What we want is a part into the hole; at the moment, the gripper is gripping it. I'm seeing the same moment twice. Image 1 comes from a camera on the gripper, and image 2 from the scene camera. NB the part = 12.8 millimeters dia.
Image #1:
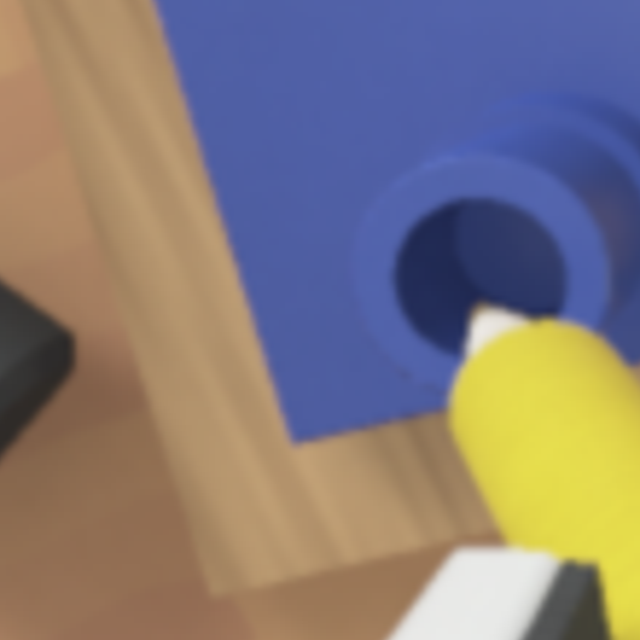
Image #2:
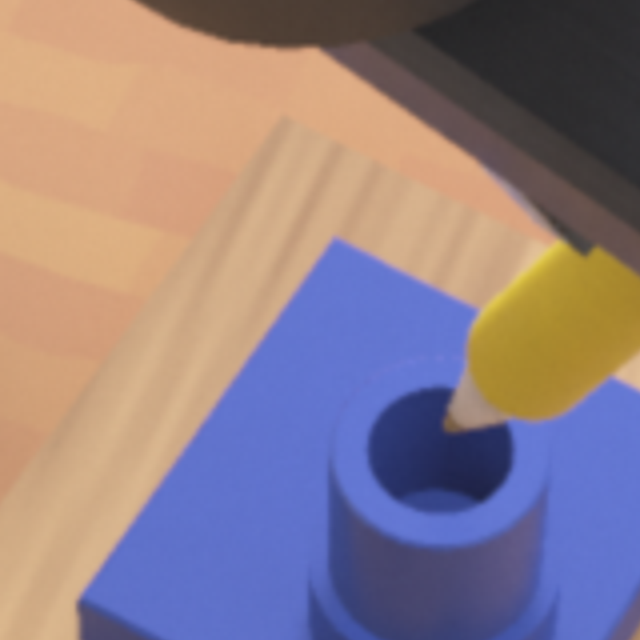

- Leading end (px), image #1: [481, 312]
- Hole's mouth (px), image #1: [481, 279]
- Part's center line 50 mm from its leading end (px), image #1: [599, 492]
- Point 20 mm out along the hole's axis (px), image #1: [419, 329]
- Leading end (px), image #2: [449, 426]
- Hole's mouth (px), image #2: [440, 450]
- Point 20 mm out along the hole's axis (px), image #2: [445, 347]
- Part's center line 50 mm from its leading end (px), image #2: [594, 301]
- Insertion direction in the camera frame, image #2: [-0.06, 0.59, 0.81]
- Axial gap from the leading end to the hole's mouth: 9 mm
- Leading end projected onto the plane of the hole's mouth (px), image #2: [447, 469]
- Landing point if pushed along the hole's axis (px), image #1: [504, 292]
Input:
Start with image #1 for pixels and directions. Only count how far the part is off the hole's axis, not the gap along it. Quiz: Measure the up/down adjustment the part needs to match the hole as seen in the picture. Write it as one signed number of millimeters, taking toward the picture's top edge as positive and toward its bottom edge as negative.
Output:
+1 mm
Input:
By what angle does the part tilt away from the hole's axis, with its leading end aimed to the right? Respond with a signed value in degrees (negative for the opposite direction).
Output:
-22
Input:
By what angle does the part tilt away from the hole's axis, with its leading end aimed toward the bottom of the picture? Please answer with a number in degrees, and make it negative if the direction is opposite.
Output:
-3
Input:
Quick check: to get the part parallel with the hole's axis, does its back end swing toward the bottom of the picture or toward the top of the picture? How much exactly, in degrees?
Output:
Up, 3 degrees
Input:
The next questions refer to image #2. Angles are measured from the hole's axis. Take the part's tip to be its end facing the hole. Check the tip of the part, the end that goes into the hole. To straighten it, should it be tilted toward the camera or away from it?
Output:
Toward the camera
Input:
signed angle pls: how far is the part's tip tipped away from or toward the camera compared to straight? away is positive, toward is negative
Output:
+16°
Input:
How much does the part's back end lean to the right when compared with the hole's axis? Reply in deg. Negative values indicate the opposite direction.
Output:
15
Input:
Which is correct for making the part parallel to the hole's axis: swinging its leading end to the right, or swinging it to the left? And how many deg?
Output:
Right, 15 degrees
